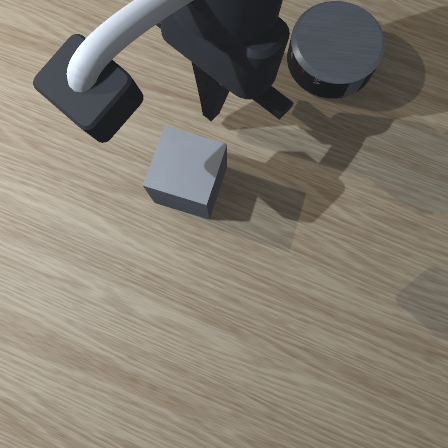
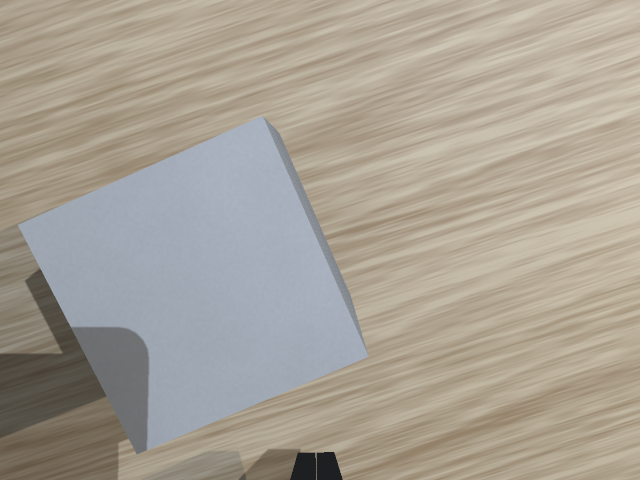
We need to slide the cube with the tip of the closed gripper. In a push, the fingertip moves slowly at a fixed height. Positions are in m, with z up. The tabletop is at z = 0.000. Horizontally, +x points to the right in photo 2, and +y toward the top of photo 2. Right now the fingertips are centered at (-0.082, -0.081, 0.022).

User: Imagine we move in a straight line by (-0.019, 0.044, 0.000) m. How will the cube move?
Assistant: It slides along with almost no turn.
